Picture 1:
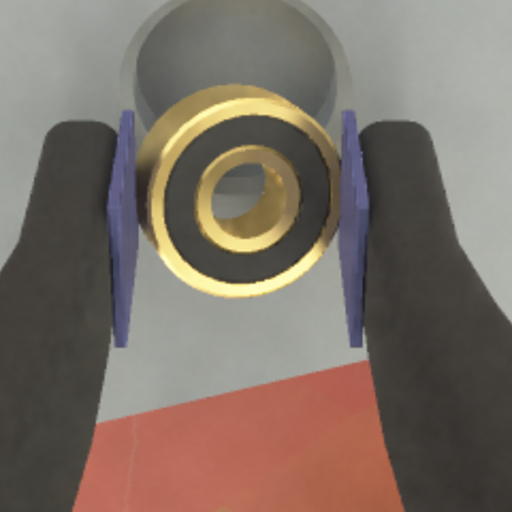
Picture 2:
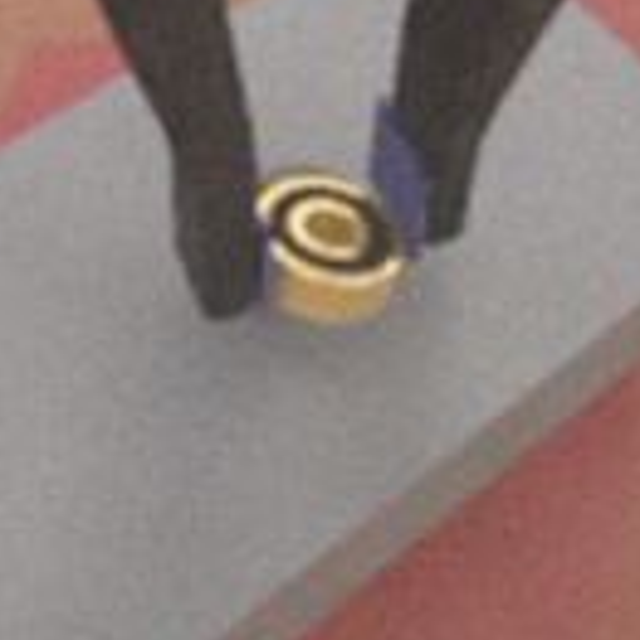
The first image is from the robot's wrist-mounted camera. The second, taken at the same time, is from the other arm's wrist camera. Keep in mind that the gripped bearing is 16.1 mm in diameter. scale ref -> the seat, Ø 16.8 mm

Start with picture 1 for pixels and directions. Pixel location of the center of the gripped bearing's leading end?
(229, 182)

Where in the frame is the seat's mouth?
(235, 92)

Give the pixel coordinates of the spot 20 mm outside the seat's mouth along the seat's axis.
(234, 214)

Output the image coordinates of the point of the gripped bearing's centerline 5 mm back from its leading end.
(247, 199)

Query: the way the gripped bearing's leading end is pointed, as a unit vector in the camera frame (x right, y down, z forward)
[-0.28, -0.29, 0.91]

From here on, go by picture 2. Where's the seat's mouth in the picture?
(299, 238)

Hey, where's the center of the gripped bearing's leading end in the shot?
(317, 266)

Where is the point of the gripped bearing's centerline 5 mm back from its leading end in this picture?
(328, 231)

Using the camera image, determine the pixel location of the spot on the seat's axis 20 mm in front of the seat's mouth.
(306, 137)

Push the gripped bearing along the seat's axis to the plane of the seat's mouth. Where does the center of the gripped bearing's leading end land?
(316, 286)

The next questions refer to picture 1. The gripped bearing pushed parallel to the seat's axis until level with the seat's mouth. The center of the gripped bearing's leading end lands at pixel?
(229, 159)

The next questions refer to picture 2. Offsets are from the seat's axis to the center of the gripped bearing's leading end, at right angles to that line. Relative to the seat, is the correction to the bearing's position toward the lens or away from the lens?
Away from the lens

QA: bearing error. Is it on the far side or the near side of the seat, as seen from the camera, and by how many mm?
Near side, 5.6 mm

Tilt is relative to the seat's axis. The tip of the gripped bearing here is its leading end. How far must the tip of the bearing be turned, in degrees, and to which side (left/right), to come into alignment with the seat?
9 degrees, right

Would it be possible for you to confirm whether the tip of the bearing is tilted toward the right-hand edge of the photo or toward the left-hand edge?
It is tilted toward the left-hand edge.

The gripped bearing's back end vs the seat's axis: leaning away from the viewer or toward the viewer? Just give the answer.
away

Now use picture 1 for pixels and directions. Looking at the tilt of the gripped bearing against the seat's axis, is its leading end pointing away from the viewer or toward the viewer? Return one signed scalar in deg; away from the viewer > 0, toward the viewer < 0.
13

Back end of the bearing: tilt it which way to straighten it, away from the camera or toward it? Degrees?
Away from the camera, 13°
